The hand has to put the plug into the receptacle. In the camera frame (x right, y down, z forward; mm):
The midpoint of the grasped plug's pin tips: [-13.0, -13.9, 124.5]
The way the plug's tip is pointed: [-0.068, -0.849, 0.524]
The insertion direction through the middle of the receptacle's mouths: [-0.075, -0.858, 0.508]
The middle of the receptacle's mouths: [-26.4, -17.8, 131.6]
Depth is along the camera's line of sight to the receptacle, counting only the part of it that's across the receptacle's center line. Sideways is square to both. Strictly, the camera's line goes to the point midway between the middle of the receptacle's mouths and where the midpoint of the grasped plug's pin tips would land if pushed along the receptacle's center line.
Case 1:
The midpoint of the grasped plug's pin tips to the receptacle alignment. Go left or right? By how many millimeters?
12 mm left
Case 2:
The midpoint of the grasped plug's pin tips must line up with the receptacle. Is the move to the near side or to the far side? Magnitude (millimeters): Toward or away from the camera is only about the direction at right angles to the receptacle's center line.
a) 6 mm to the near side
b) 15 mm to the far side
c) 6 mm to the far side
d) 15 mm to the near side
c
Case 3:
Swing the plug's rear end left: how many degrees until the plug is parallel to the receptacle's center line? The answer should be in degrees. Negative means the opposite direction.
-0.5
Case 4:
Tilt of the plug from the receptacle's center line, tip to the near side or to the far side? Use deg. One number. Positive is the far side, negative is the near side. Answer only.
+1.0
